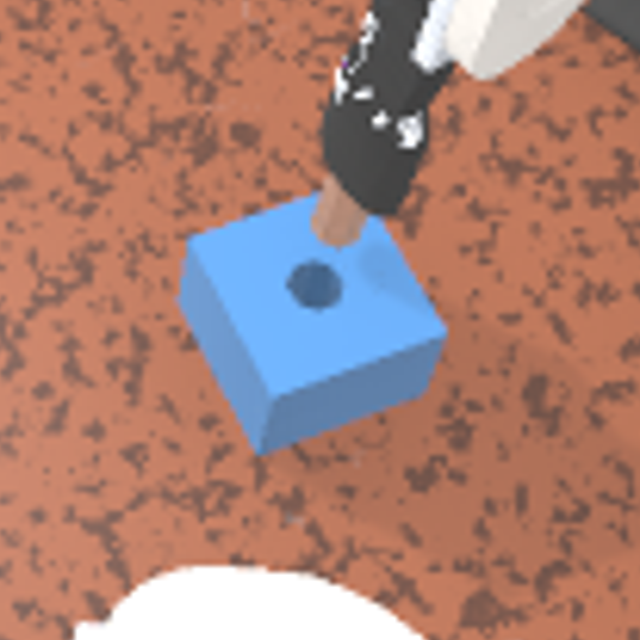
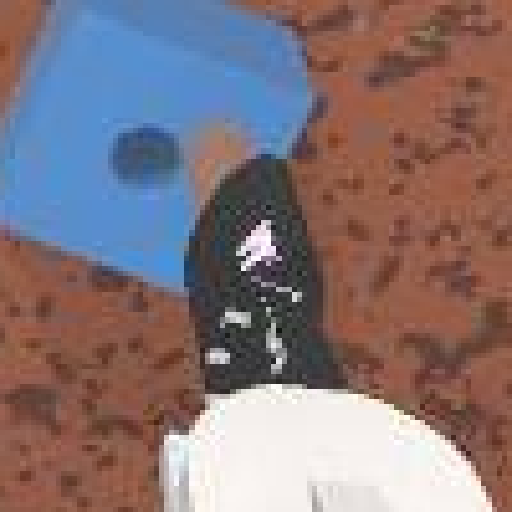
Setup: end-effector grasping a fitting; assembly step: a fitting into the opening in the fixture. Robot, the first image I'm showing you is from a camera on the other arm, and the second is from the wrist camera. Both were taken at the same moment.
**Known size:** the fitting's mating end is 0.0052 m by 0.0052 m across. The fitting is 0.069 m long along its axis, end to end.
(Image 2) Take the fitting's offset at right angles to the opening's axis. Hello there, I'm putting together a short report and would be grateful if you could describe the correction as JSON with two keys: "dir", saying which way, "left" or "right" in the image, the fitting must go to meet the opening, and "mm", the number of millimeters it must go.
{"dir": "left", "mm": 6}

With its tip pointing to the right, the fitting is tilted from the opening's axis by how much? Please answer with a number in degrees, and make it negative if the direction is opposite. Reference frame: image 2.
-2

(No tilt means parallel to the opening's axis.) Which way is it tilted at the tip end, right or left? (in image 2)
left

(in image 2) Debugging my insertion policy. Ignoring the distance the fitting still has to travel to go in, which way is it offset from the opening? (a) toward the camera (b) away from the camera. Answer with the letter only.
a

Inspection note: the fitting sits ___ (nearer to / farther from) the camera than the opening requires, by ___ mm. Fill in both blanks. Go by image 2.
Nearer to, 2 mm

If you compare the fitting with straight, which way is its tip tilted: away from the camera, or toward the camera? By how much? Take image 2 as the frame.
Toward the camera, 3 degrees

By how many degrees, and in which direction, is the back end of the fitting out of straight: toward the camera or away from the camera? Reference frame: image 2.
3°, away from the camera
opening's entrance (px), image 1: (316, 284)
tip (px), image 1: (335, 226)
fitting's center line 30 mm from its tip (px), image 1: (401, 60)
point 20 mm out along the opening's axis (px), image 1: (344, 183)
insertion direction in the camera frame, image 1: [-0.01, 0.60, 0.80]
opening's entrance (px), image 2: (146, 161)
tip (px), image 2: (217, 150)
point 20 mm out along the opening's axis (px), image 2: (157, 295)
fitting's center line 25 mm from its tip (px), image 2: (265, 342)
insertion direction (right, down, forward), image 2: [0.01, -0.37, 0.93]
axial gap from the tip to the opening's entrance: 3 mm
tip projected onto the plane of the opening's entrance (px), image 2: (215, 134)
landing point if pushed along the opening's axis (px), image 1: (331, 239)

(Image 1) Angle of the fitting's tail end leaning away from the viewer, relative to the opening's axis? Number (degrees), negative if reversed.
1
